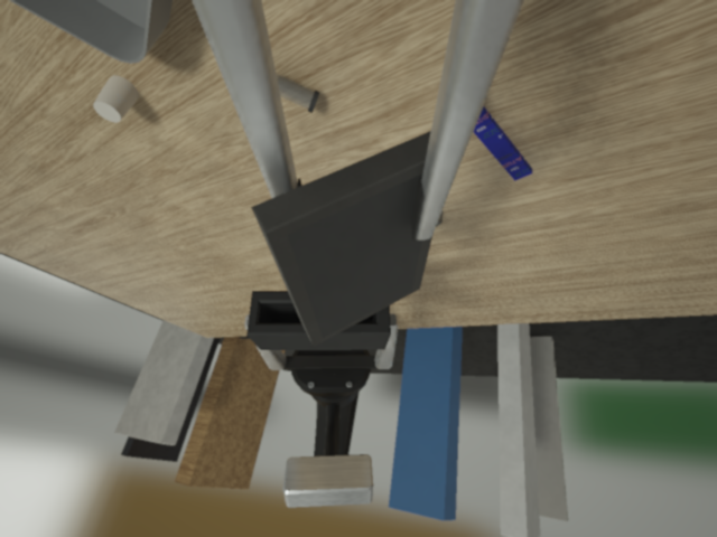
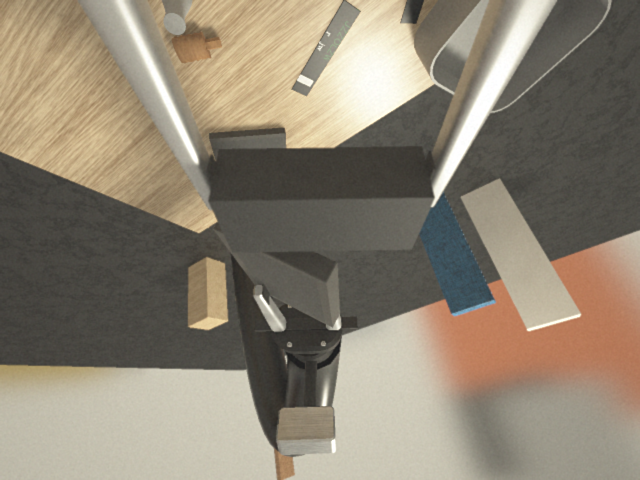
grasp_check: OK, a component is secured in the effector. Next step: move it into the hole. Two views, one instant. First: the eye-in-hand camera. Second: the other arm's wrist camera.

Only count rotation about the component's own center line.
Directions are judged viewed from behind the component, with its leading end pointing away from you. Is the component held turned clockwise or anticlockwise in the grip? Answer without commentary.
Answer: Anticlockwise
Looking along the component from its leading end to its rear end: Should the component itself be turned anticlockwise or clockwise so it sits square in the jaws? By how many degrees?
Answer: 29° anticlockwise
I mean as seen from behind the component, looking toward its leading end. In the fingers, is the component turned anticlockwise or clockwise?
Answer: Anticlockwise
